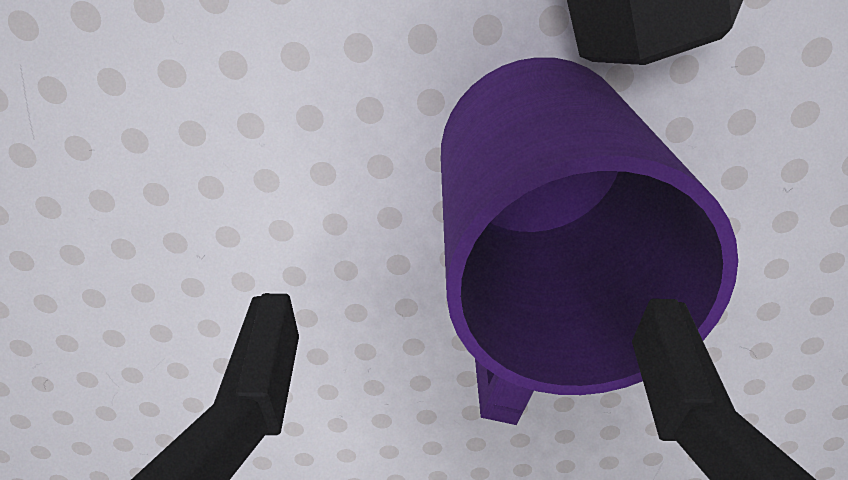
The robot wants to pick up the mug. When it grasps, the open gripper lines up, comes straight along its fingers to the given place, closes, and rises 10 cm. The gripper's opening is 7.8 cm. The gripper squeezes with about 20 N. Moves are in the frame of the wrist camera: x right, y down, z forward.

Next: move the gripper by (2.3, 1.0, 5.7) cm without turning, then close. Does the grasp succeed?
Yes.

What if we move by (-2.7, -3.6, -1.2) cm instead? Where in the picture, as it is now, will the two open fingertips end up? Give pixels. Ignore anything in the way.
(149, 149) and (528, 154)

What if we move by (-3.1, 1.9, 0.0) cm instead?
(157, 399) and (502, 404)

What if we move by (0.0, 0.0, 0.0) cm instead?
(295, 315) and (639, 320)

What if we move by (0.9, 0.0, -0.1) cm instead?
(333, 316) and (679, 320)

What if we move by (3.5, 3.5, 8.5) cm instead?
(440, 383) and (653, 386)

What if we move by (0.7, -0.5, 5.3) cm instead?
(352, 277) and (601, 281)
